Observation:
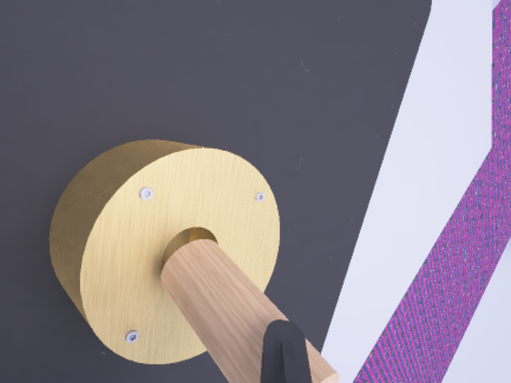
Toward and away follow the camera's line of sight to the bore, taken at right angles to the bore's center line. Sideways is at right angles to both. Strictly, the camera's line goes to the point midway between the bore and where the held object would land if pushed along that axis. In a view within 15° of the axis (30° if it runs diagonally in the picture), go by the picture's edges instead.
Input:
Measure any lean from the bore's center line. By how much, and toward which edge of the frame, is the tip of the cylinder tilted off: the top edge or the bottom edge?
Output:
14° toward the top edge
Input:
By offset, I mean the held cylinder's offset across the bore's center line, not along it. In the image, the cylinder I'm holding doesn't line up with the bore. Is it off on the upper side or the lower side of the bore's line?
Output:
lower
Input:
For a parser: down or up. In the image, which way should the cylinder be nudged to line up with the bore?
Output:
up
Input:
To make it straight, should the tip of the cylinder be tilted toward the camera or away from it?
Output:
The tip should be tilted 12° away from the camera.
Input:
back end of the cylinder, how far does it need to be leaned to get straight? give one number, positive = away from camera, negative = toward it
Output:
-12°
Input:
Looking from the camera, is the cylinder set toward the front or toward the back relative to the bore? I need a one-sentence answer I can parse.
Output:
It is set toward the front.
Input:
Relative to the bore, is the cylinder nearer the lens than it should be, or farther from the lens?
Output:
Nearer
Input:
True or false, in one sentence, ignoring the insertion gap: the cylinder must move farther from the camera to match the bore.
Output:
True, it must move farther from the camera.
